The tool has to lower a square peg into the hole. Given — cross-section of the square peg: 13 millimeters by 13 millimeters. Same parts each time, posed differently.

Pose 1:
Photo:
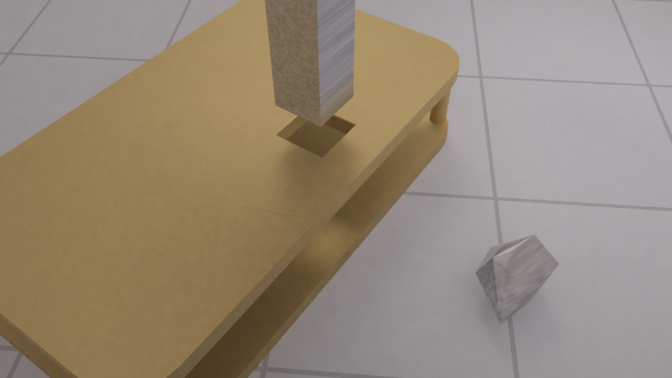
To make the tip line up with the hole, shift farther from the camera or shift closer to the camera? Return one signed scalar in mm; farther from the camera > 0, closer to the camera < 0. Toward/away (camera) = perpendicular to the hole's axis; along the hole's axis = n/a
0.0

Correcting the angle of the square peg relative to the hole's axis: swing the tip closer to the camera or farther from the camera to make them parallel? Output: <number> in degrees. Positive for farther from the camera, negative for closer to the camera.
0.0

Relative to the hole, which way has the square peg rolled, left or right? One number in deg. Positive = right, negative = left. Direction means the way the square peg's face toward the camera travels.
0.0
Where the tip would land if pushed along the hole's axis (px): x=315, y=129
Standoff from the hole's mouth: 8.9 mm

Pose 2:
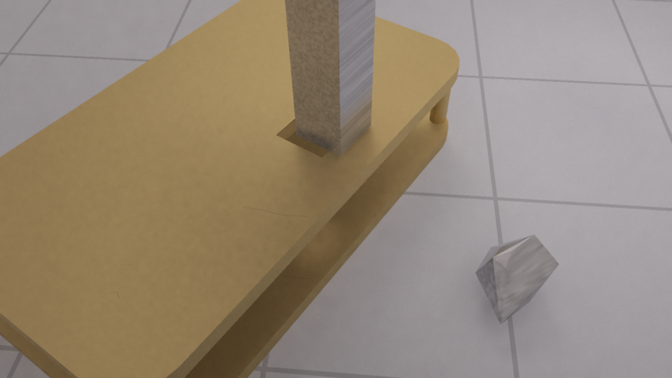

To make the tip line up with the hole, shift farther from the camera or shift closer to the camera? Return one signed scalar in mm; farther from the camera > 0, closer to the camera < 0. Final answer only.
0.7

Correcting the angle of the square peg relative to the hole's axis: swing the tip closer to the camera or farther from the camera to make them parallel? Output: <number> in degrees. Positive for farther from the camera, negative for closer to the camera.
-0.6

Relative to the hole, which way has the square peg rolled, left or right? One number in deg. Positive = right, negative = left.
0.0
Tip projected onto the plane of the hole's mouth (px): x=334, y=130
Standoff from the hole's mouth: 0.3 mm

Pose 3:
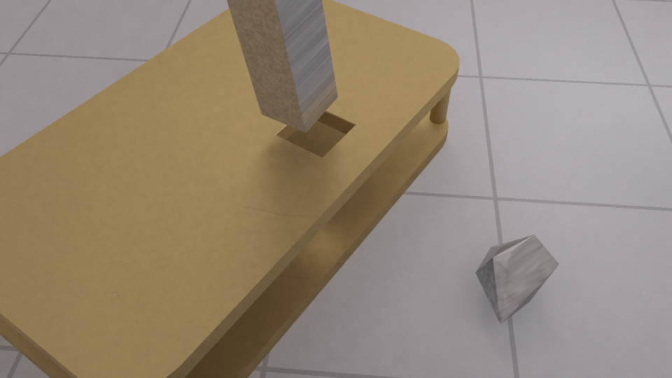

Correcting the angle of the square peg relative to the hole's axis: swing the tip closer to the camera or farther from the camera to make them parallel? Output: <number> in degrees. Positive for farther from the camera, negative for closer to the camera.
-3.1

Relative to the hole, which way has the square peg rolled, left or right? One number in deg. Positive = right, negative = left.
0.7
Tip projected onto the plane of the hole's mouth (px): x=301, y=129
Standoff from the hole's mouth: 7.6 mm
